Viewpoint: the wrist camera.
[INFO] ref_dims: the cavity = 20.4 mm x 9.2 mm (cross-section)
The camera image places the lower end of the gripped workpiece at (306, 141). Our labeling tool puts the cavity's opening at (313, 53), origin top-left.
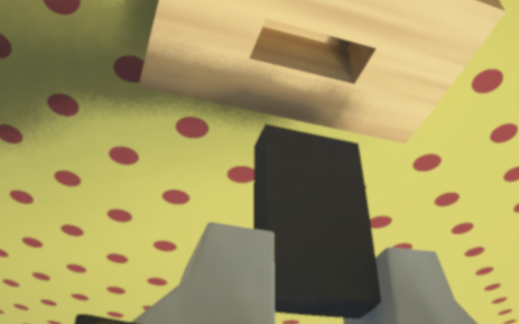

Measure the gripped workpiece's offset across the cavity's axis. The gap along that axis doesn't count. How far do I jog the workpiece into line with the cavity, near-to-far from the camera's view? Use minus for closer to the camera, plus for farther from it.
-12.2 mm

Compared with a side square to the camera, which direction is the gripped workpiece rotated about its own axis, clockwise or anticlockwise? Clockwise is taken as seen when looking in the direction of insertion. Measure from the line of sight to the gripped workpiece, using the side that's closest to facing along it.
Clockwise

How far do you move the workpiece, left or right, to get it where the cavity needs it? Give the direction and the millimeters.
2.7 mm right
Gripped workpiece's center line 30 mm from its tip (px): (317, 301)
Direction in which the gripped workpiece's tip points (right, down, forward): [0.00, -0.70, 0.72]
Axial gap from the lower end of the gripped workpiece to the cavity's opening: 9.5 mm
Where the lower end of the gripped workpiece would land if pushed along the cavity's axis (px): (303, 102)
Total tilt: 0°
